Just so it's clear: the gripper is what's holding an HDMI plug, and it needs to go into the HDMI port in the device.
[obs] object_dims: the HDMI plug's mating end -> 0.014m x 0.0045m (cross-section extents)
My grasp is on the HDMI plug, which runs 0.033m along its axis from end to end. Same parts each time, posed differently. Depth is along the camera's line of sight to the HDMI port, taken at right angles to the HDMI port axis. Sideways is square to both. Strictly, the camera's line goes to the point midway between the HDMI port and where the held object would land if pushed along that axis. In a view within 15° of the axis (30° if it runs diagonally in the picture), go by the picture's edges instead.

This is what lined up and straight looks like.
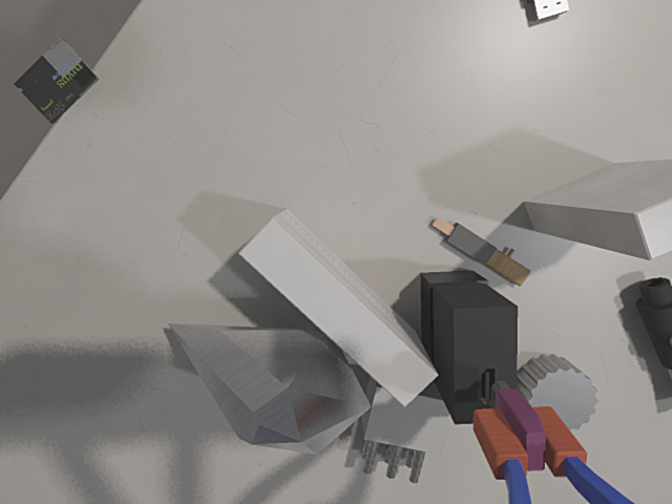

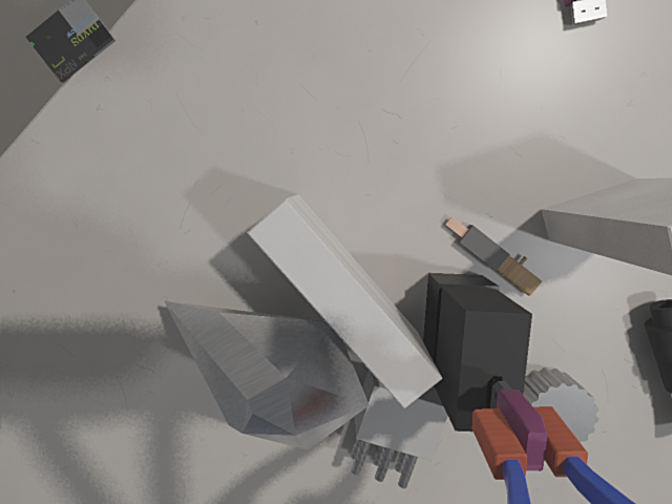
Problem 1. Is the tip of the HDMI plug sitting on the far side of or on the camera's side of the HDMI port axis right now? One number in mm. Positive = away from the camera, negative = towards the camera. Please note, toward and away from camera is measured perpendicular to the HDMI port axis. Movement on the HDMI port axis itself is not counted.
0.2

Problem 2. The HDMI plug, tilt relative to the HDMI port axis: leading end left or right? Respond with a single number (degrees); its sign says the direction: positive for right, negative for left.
0

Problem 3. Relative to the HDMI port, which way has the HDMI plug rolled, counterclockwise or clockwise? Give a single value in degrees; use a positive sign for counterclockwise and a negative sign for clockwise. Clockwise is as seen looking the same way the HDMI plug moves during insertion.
0
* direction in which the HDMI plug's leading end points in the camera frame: [-0.01, -0.15, 0.99]

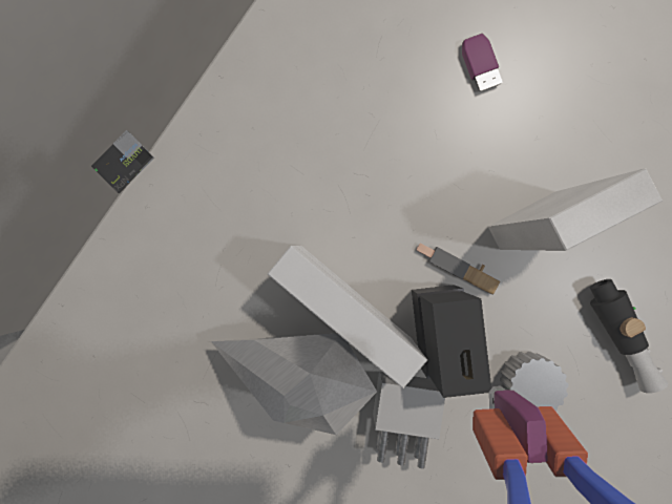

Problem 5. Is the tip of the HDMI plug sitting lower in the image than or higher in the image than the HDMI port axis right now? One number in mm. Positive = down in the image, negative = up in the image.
-0.3

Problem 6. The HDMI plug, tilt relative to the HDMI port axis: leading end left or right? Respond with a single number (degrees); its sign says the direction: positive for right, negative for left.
-3

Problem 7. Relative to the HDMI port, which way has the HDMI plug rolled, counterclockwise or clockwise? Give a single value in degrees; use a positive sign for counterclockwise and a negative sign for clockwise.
-4
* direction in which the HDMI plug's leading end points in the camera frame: [-0.03, 0.02, 1.00]

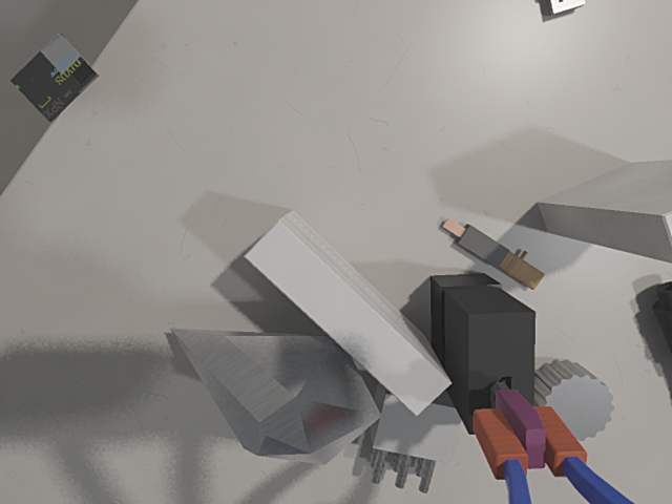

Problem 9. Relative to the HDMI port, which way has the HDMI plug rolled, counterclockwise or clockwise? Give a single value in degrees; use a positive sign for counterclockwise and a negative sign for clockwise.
0
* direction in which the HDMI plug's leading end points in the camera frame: [0.00, -0.10, 0.99]

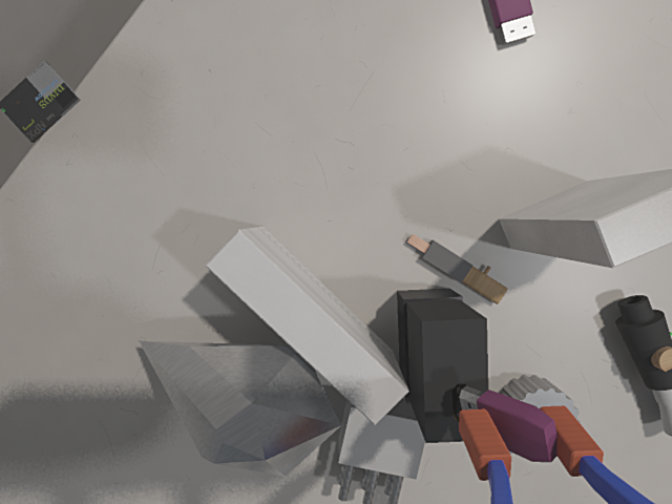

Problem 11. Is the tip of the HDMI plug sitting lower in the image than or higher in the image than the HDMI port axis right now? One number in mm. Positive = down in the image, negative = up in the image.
-1.9

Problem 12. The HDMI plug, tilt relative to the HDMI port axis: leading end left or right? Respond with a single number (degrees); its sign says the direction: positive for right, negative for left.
-34

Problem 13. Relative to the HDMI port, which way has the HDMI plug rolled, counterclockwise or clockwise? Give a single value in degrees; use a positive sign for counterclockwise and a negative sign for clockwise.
15
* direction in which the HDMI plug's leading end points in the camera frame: [-0.57, -0.04, 0.82]

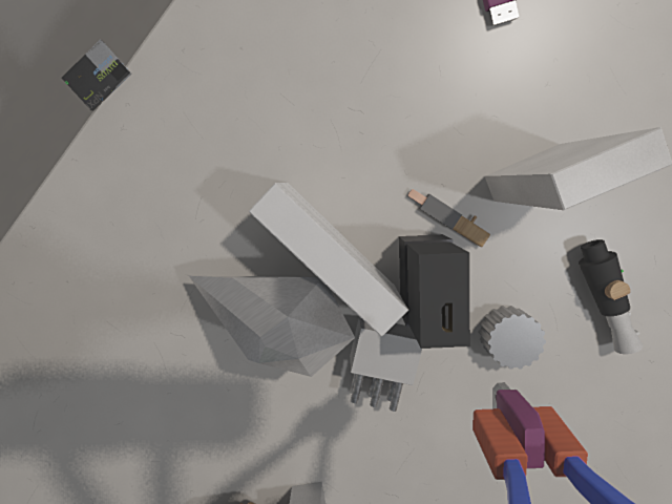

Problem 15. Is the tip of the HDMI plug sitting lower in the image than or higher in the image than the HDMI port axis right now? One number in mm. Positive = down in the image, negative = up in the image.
13.7

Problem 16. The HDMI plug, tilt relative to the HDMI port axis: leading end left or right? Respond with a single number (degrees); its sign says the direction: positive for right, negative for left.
2

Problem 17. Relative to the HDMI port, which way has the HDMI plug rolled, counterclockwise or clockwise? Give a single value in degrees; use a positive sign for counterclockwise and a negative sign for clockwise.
0
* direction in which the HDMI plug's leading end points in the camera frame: [0.02, -0.10, 1.00]

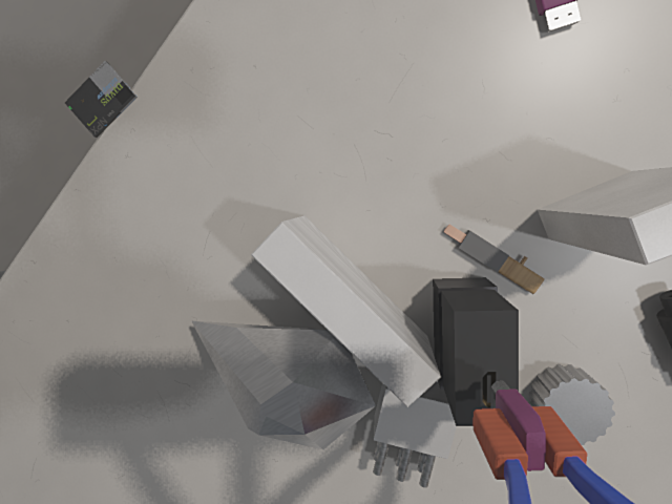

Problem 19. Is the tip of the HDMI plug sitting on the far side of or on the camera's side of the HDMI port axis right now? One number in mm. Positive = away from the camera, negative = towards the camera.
-1.6

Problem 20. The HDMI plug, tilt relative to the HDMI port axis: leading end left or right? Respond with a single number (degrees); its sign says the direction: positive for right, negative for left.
-4

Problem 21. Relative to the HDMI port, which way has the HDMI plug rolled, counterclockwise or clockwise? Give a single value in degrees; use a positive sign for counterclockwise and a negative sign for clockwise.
0
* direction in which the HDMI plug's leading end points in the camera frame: [-0.01, -0.15, 0.99]
